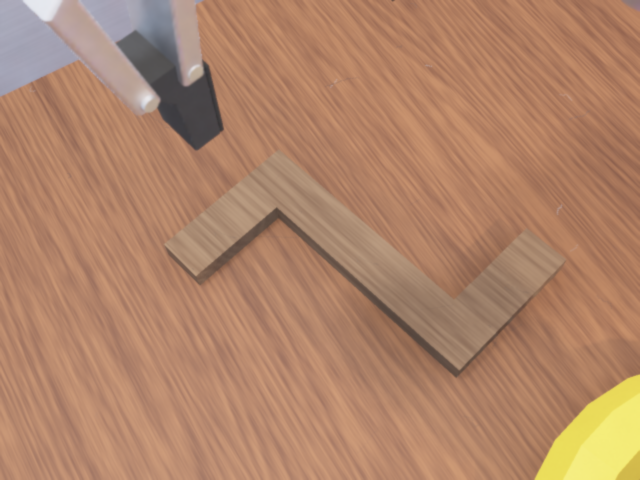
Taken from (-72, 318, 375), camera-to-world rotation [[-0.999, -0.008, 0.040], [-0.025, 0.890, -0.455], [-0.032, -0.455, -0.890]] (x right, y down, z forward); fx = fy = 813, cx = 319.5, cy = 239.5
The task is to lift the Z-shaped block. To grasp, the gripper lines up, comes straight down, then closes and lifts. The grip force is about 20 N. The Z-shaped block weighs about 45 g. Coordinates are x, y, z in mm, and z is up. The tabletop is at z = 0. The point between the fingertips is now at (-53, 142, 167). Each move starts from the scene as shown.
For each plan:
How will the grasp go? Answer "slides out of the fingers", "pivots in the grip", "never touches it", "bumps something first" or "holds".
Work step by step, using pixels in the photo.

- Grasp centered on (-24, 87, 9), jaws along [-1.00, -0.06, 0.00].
Open fingertips: (191, 169) and (330, 162)
Their height above the table: 9 mm
Way in: clear.
The fingers overlap it by 3 mm from their tips.
They meet a corner or a slope.
That's too steep for friction to hold.
Answer: slides out of the fingers

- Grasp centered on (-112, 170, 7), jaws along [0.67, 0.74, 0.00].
Open fingertips: (383, 368) and (482, 264)
Their height above the table: 7 mm
Way in: a finger hits the Z-shaped block at (498, 270).
Answer: bumps something first
